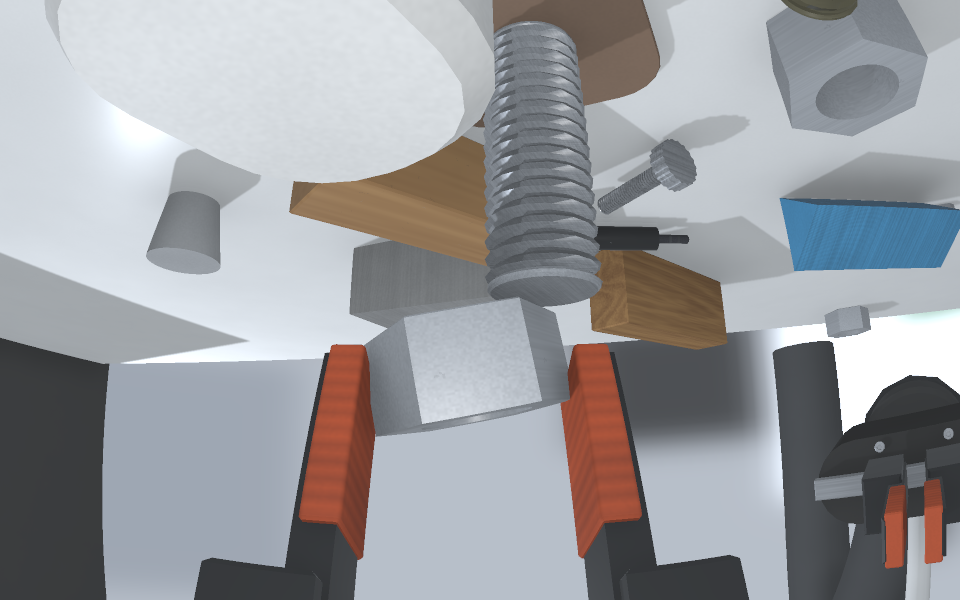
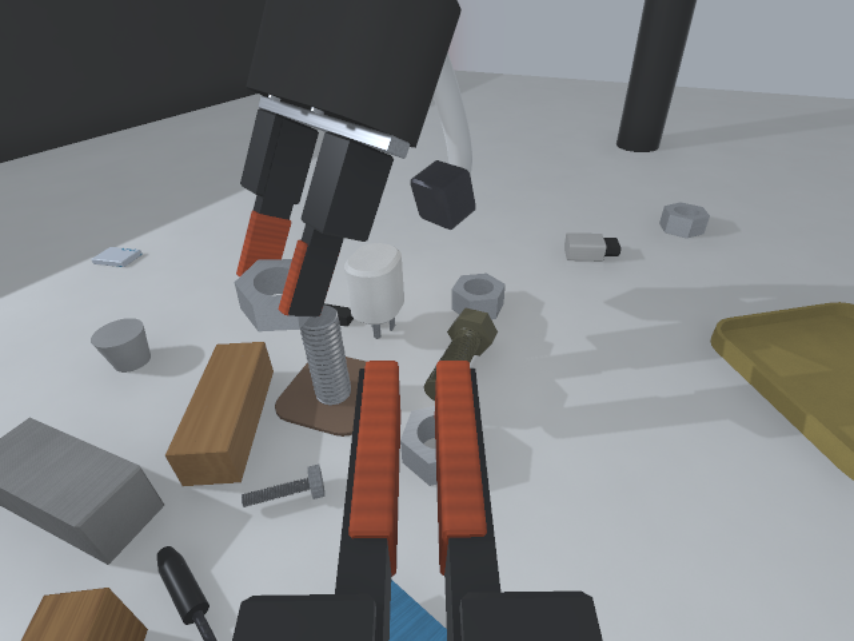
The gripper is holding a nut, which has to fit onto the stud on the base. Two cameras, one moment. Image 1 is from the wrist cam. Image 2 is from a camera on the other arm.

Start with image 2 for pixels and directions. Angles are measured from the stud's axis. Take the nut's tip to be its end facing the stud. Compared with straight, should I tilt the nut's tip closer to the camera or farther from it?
Closer to the camera.

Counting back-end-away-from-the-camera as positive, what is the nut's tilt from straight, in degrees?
-9.8 degrees

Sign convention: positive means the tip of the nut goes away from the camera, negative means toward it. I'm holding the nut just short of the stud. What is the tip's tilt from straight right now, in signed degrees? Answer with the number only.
9.8

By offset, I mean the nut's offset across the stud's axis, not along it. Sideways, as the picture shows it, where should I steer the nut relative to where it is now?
Further right

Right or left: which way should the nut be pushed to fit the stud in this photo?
It should be pushed to the right.

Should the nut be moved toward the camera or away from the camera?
toward the camera

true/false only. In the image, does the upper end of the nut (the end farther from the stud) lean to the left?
false

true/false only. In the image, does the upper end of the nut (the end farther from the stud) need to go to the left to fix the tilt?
true

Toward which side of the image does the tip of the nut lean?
Left
